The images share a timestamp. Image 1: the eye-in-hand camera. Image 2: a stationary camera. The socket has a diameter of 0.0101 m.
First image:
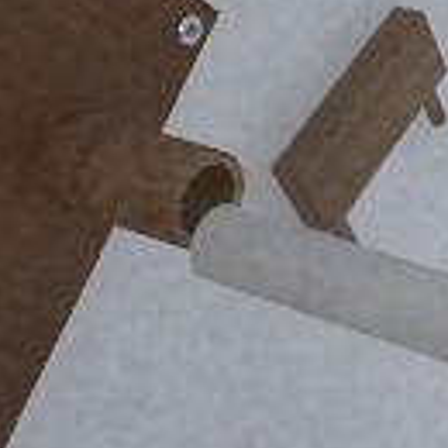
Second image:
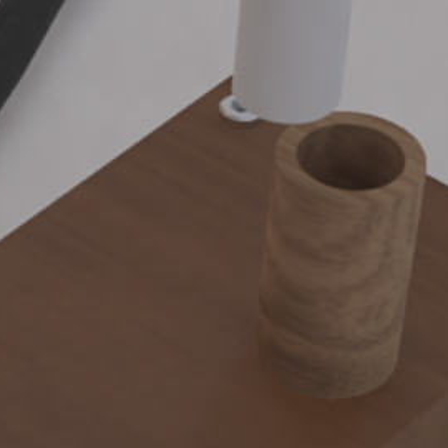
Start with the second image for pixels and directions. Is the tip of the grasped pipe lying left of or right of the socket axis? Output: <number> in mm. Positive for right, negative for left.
-6.5
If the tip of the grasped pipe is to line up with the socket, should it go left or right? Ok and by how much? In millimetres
right, 6.5 mm
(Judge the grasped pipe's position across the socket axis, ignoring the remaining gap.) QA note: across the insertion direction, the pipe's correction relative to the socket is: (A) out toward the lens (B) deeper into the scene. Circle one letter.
B
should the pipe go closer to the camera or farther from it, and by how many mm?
farther from the camera, 1.8 mm
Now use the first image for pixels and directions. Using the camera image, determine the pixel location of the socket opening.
(208, 200)
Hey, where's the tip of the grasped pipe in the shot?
(218, 241)
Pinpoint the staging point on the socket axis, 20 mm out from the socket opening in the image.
(326, 238)
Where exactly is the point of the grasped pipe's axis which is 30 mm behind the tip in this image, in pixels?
(410, 304)
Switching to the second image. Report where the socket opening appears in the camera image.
(350, 156)
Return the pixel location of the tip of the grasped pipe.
(286, 90)
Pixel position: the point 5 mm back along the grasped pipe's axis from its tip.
(291, 45)
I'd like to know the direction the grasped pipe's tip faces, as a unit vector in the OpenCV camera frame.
[-0.02, 0.73, 0.68]
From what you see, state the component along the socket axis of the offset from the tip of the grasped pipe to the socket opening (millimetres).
8.0 mm
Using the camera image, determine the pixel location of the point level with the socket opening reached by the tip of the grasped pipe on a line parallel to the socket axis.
(278, 161)
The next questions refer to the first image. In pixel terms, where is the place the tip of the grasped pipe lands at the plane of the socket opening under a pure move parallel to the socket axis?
(171, 225)
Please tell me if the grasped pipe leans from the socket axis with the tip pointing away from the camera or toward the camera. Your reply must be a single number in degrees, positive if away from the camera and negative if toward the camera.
0
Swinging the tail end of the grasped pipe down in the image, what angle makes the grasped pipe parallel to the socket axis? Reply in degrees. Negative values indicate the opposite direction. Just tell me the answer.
0
